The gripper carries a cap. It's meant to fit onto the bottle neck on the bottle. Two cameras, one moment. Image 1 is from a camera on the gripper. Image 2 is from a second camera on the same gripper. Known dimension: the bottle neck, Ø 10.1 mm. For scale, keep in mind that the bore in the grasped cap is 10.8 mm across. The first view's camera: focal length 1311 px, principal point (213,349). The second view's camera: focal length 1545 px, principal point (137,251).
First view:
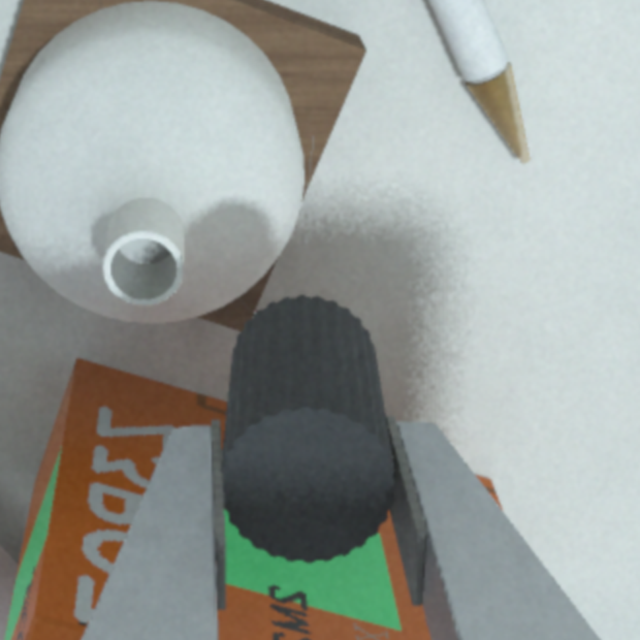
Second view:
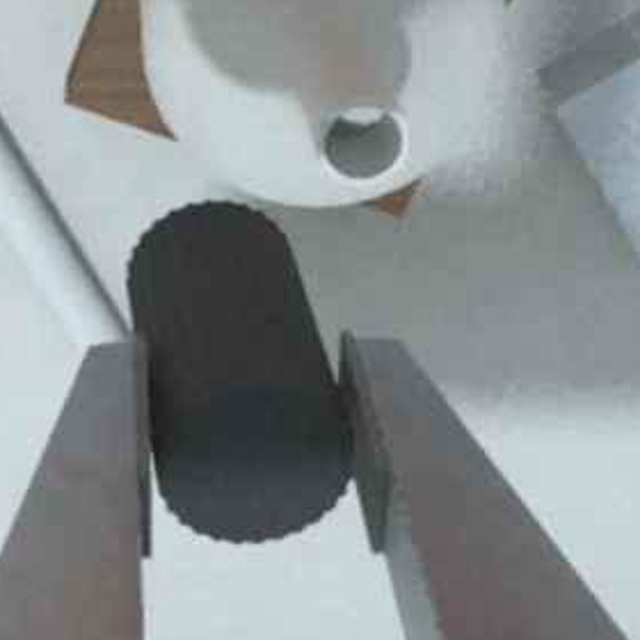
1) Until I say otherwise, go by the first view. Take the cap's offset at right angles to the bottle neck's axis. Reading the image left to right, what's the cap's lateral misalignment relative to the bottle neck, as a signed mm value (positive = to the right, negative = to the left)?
+17.8 mm
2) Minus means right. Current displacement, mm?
-17.8 mm
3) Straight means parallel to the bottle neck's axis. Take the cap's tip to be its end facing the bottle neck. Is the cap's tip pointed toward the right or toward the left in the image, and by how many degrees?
Toward the right, 4°
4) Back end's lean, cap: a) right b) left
b
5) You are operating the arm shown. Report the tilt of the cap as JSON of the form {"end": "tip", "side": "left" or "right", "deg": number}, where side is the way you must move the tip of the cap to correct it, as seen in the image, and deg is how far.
{"end": "tip", "side": "left", "deg": 4}
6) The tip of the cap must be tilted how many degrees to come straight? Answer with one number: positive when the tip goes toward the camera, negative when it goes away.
+4°
